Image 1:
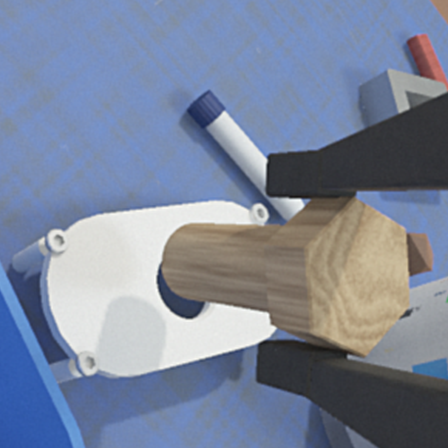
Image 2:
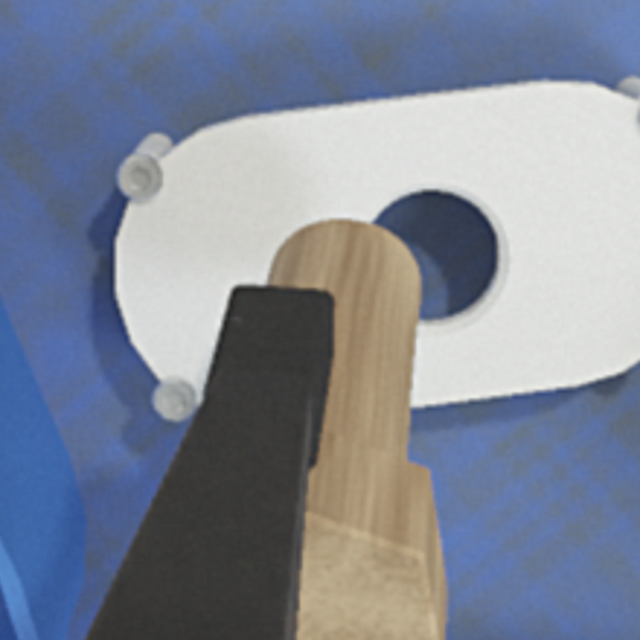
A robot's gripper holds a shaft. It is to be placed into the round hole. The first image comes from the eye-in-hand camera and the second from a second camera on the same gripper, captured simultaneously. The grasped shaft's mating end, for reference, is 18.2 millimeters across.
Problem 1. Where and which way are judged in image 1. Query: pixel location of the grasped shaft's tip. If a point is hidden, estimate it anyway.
(194, 260)
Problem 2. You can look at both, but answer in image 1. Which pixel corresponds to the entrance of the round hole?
(187, 284)
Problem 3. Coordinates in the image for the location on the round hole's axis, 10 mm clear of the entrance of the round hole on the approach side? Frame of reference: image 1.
(211, 274)
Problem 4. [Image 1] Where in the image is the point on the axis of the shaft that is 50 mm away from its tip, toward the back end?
(337, 276)
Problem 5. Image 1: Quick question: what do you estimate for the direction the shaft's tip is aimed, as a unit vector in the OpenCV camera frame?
[-0.41, -0.03, 0.91]
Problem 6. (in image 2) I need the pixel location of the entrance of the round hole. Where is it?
(431, 260)
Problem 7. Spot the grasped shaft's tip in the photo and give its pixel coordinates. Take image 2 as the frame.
(344, 284)
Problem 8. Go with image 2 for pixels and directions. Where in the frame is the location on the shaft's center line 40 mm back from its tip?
(309, 503)
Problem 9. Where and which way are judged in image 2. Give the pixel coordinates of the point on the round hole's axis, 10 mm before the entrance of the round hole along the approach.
(437, 278)
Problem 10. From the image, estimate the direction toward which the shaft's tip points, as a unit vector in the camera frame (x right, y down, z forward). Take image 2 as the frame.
[-0.03, -0.51, 0.86]
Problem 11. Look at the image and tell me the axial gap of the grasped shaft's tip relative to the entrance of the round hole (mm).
18.5 mm
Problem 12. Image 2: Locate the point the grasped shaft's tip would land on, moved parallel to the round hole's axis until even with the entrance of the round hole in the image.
(342, 249)
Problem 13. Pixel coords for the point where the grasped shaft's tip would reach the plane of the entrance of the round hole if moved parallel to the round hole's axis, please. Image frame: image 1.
(150, 279)
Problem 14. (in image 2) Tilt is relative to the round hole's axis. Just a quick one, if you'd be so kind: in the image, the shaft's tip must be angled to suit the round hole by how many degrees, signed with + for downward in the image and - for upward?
+18.1°
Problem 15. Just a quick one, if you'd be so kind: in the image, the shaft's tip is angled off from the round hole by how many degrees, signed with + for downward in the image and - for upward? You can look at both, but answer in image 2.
-18.1°
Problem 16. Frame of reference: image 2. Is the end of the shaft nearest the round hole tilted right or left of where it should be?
right
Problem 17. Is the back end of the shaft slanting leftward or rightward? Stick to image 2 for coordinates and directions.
It slants leftward.
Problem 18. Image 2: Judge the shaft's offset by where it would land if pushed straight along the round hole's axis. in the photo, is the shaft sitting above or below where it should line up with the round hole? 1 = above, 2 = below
1
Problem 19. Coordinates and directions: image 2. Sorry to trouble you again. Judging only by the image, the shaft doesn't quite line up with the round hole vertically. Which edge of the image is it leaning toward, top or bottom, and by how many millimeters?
Top, 1.9 mm
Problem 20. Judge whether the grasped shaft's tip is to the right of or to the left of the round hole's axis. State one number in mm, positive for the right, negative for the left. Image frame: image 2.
-11.6
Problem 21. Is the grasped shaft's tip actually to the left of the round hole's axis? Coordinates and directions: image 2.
Yes
